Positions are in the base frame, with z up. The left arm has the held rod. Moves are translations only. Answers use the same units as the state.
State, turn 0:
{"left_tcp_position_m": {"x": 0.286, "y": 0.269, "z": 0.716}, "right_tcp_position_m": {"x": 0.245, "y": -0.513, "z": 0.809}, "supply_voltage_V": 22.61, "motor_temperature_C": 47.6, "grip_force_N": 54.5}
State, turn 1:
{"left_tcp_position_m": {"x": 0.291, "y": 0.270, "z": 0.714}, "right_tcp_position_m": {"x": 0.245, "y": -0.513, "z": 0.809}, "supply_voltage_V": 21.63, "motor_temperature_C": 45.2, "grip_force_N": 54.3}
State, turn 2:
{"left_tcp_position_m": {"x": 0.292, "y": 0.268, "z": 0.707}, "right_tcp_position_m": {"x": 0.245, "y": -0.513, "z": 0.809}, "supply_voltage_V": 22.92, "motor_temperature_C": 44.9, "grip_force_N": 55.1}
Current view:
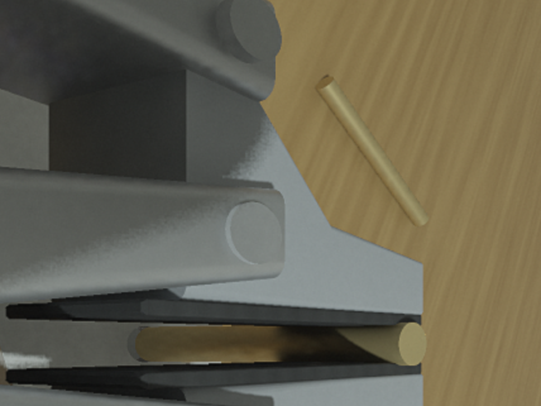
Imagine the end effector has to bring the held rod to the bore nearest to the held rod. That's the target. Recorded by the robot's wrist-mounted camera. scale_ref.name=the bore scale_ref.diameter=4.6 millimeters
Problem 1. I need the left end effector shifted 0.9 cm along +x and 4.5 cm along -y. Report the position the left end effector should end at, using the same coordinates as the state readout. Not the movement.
{"x": 0.301, "y": 0.223, "z": 0.707}
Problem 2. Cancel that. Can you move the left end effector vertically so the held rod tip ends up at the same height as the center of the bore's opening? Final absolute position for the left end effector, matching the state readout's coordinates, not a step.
{"x": 0.292, "y": 0.268, "z": 0.706}
